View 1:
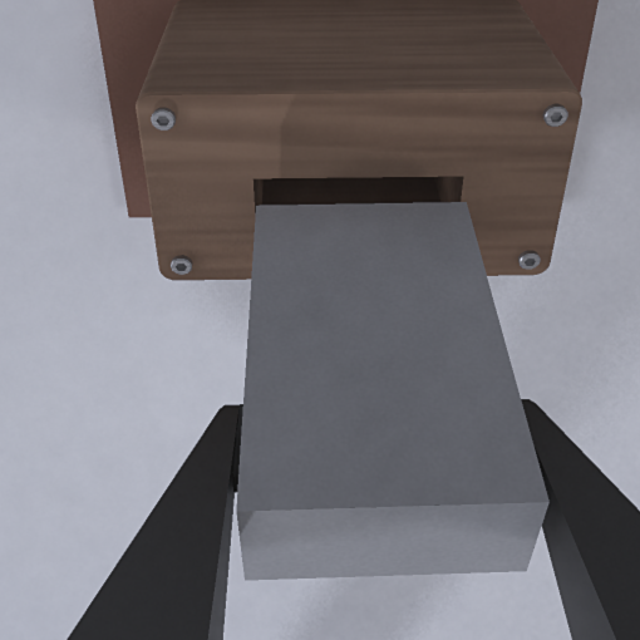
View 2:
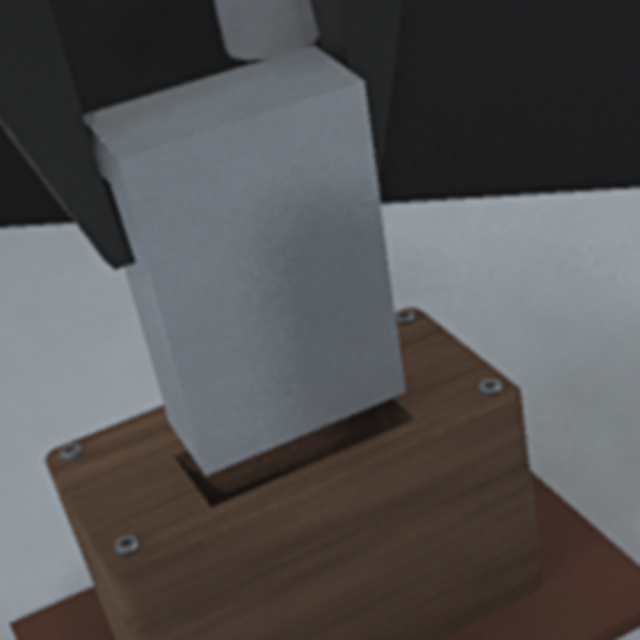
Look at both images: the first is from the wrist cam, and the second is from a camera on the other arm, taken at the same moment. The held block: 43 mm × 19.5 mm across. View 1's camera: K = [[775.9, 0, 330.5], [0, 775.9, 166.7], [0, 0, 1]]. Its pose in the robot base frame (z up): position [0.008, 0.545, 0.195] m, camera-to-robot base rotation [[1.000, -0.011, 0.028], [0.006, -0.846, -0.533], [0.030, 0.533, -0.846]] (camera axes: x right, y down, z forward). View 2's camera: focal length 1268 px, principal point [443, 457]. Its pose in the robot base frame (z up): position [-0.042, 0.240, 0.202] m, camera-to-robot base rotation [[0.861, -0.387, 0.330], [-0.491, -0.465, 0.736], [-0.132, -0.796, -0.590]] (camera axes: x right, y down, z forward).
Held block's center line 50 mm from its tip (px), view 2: [239, 180]
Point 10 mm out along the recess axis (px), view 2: [284, 396]
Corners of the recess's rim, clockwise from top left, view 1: [253, 178], [463, 176], [454, 255], [257, 257]
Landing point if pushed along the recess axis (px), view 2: [295, 437]
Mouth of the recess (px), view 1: [357, 218]
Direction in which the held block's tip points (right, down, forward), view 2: [0.09, 0.76, 0.65]
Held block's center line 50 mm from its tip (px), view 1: [380, 450]
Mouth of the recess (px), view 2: [294, 437]
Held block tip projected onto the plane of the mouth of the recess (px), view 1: [358, 218]
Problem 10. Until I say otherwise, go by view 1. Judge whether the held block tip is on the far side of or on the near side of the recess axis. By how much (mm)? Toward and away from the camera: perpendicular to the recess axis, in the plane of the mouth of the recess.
0 mm
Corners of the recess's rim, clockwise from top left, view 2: [173, 456], [368, 375], [415, 419], [211, 508]
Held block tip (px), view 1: [360, 239]
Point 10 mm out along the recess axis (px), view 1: [360, 246]
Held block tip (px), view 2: [287, 407]
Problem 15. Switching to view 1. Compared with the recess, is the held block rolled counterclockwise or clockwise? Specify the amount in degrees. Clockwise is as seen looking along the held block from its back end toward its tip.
0.0 deg
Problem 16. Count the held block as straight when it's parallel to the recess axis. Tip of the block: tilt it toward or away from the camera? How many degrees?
Away, 4.6°
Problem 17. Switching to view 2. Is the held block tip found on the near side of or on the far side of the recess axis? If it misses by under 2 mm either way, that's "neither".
neither
